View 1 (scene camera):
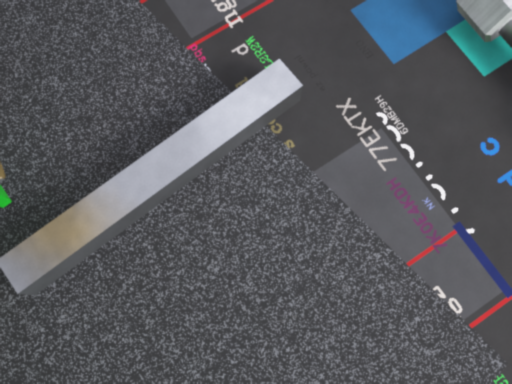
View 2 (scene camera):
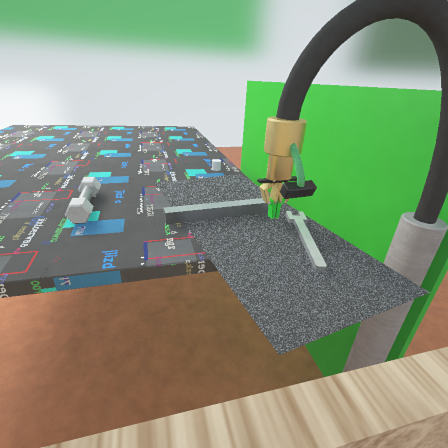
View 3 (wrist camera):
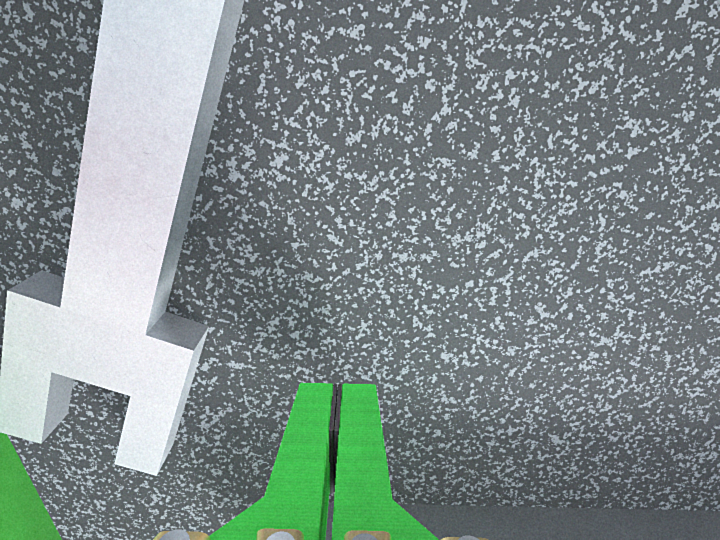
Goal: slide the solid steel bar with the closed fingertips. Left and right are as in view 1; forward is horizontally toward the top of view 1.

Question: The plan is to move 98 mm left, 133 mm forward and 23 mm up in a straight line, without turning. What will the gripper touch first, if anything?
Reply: Nothing
